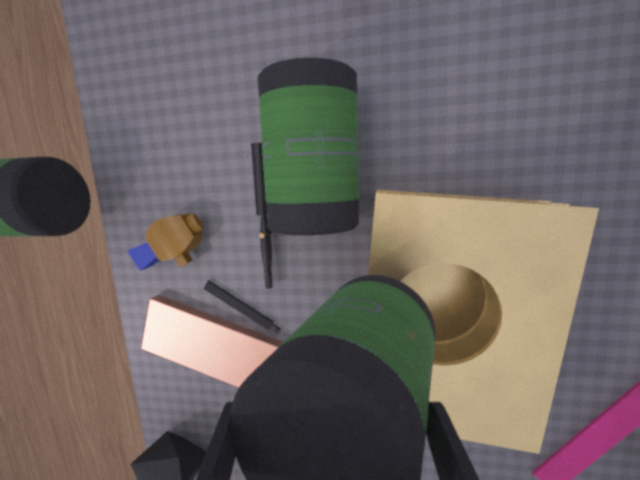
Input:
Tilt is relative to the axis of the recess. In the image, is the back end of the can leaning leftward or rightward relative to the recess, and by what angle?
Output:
Leftward, 11°

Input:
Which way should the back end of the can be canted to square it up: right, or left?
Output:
It should be canted right.

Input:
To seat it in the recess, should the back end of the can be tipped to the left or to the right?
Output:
right

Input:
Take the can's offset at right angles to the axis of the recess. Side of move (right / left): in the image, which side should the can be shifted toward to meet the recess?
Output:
Right

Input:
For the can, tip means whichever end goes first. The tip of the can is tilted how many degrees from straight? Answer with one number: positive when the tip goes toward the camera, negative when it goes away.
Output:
-4°
